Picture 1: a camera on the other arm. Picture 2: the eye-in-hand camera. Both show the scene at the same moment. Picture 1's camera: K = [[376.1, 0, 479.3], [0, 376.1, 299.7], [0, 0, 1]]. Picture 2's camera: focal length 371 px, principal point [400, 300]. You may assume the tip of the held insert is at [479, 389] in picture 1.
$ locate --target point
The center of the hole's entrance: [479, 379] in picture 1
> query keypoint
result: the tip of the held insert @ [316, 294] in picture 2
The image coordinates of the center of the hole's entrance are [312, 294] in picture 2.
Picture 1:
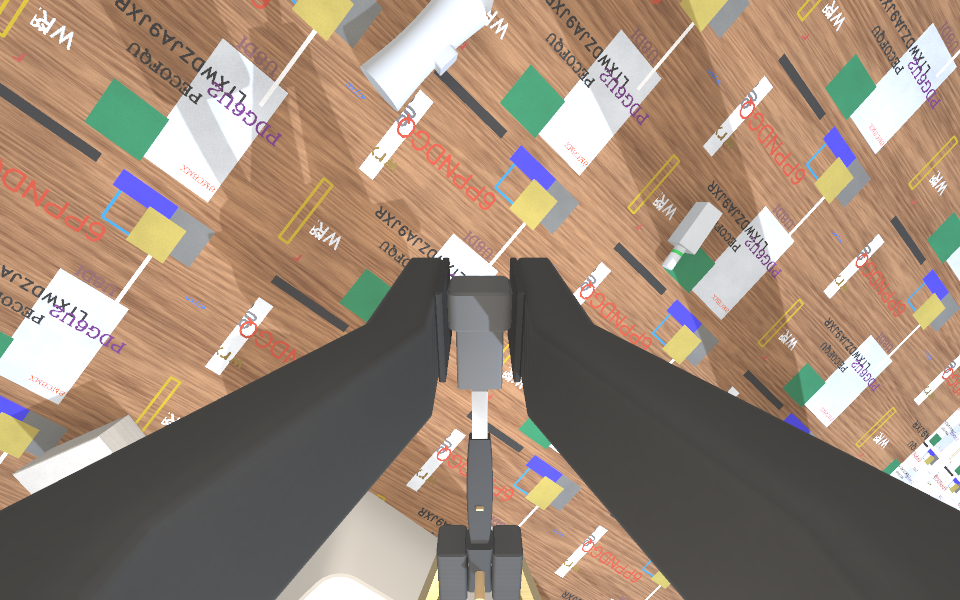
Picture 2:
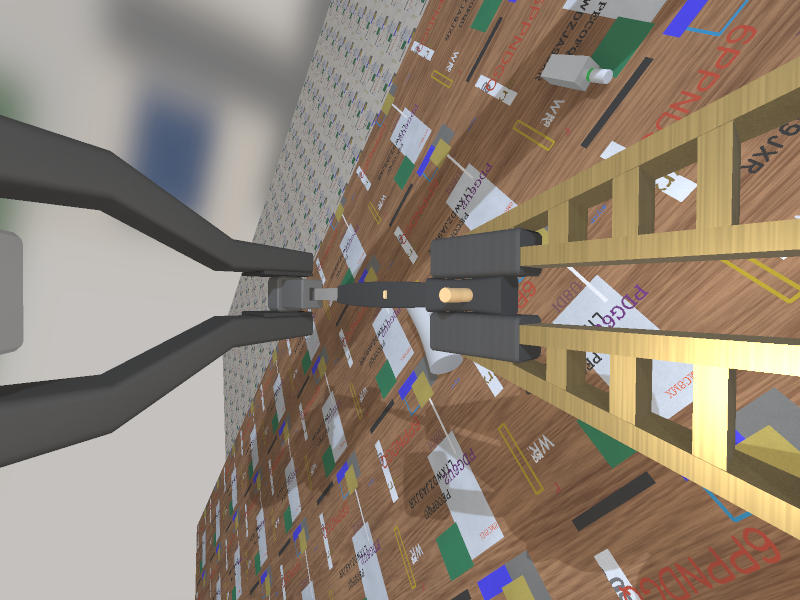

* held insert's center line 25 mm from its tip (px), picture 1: [479, 468]
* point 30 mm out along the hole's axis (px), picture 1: [479, 474]
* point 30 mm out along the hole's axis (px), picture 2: [367, 294]
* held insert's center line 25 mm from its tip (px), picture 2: [361, 294]
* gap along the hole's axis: 2.7 mm
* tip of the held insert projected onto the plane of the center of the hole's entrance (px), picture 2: [312, 294]
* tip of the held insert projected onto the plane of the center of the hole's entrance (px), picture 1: [479, 379]
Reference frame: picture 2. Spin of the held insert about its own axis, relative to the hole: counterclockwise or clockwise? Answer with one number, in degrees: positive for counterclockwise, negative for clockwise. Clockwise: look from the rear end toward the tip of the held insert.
0
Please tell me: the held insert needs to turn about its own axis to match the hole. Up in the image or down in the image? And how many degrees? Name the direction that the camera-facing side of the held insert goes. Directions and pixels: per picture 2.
0°
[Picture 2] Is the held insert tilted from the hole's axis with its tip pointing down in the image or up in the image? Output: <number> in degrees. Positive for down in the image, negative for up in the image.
0
